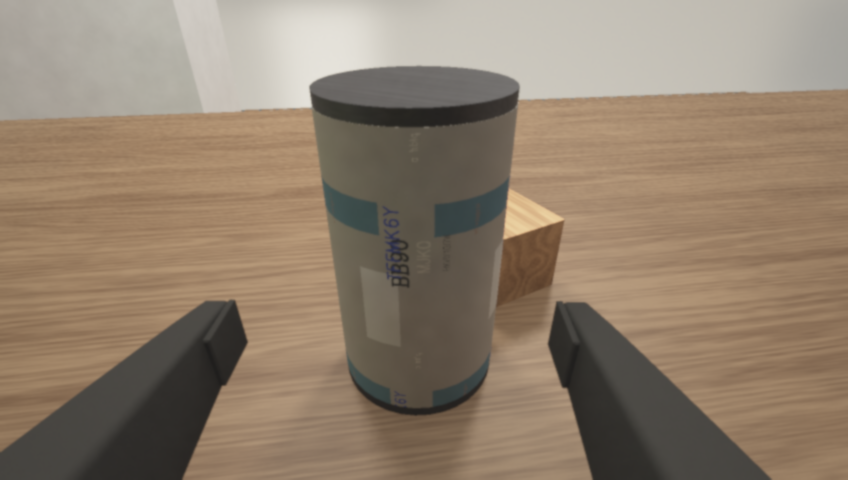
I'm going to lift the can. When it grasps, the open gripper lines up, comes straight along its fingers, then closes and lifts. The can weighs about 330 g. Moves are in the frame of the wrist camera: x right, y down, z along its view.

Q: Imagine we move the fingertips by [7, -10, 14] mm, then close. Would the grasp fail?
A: Yes.

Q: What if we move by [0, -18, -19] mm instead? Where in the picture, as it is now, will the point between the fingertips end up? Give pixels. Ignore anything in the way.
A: [391, 267]

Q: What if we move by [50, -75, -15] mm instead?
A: [579, 53]

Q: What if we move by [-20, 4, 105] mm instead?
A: [373, 292]

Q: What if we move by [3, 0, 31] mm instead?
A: [409, 305]

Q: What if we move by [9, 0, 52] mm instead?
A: [424, 298]

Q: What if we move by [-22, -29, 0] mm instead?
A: [322, 228]

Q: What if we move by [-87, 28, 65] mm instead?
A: [215, 355]
